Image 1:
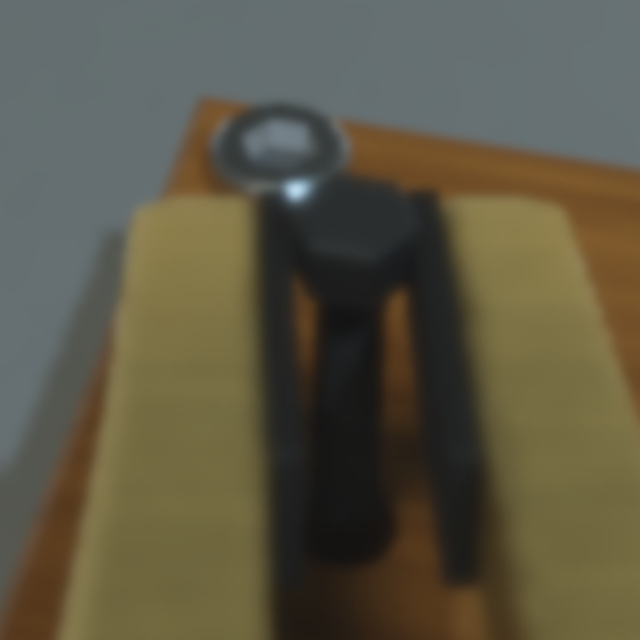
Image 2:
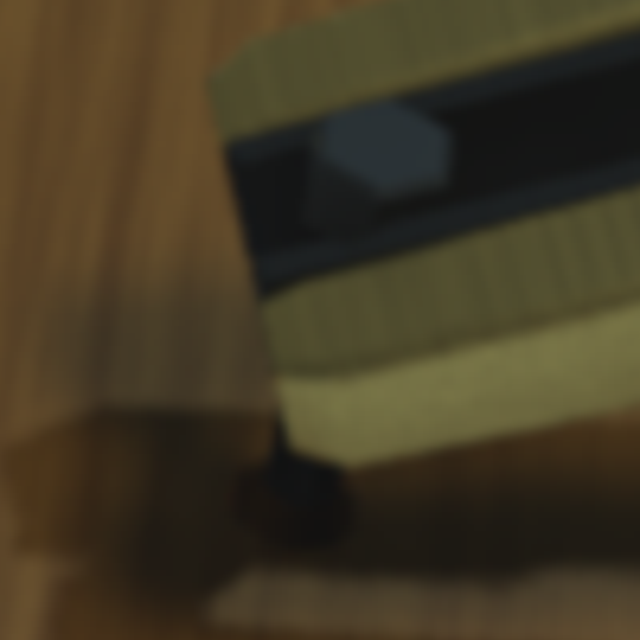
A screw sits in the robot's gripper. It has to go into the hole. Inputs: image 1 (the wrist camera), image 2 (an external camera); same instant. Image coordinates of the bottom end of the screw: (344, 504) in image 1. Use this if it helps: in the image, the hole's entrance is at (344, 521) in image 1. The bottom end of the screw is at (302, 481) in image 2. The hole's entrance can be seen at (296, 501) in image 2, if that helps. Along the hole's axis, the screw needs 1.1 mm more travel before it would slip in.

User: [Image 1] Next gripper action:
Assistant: It's lined up and straight, so slide it straight in.
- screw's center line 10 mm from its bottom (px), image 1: (350, 334)
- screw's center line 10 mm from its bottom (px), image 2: (350, 284)
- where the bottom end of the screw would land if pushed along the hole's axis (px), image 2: (297, 502)
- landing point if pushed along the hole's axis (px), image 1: (343, 522)
